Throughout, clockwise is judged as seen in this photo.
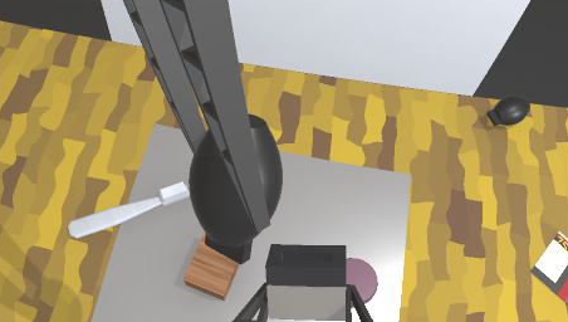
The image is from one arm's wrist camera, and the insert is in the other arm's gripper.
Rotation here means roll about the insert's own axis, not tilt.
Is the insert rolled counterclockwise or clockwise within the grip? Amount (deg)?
24° counterclockwise

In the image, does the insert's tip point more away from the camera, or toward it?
away

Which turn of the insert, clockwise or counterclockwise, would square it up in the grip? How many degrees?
24° clockwise
